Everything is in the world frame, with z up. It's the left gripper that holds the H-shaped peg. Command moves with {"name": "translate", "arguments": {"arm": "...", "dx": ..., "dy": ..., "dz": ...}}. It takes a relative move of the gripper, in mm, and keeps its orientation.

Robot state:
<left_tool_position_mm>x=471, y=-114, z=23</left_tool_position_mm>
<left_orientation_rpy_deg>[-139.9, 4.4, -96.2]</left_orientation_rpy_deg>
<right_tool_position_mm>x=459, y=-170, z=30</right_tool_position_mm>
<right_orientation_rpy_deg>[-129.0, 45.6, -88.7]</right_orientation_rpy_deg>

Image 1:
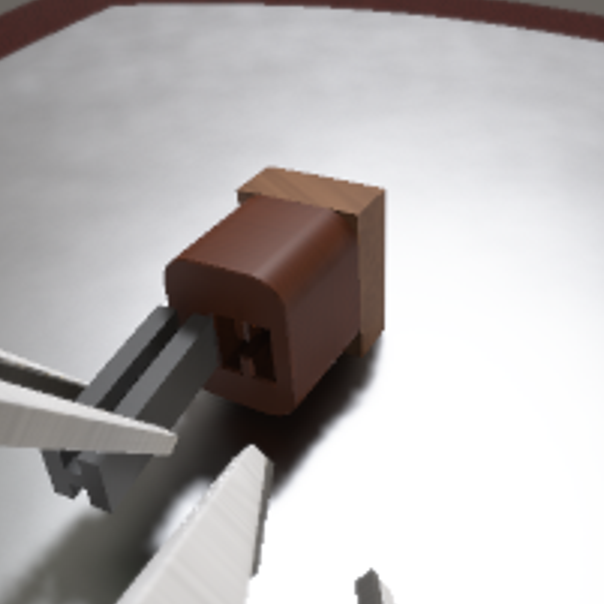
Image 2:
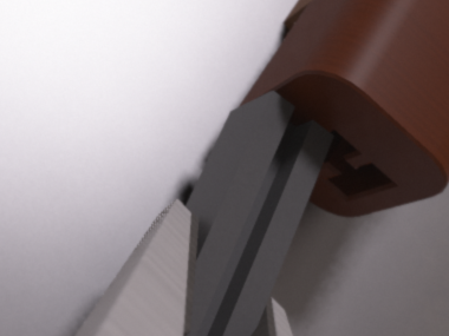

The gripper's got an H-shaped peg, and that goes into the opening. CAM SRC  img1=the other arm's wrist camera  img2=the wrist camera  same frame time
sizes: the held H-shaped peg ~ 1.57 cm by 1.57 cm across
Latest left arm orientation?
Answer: [-139.9, 4.4, -96.2]

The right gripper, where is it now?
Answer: x=459, y=-170, z=30
